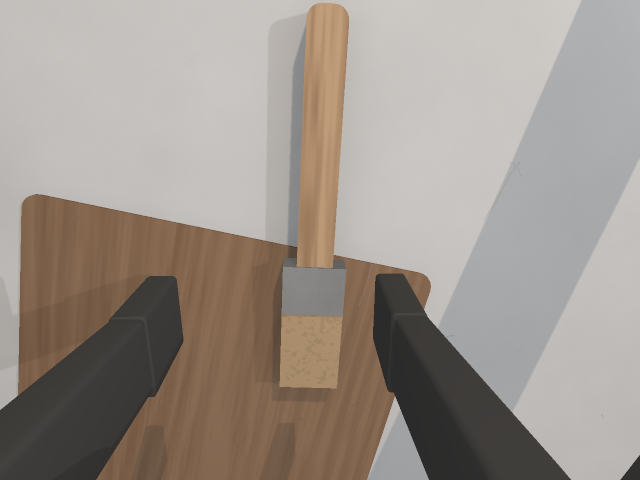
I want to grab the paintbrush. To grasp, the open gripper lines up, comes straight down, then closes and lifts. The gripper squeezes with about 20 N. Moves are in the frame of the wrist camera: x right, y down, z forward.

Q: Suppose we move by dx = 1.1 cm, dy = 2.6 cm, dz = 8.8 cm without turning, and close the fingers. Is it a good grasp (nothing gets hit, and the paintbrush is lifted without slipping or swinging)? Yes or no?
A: Yes

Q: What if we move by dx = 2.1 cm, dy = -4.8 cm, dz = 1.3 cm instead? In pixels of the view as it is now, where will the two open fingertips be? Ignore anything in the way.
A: [251, 168] and [426, 167]

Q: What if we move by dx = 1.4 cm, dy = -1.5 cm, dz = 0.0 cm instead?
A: [222, 264] and [415, 262]

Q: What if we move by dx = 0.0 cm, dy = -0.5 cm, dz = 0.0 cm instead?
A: [180, 294] and [373, 292]

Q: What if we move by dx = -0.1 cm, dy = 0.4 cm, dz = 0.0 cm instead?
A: [177, 322] and [370, 320]

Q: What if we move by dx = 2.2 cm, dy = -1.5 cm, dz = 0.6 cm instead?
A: [252, 264] and [437, 262]

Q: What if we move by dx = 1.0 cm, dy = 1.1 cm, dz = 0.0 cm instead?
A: [212, 345] and [405, 342]

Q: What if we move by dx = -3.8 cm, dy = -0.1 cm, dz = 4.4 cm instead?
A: [127, 290] and [274, 288]

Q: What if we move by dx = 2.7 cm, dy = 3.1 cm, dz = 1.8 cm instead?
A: [271, 387] and [441, 384]
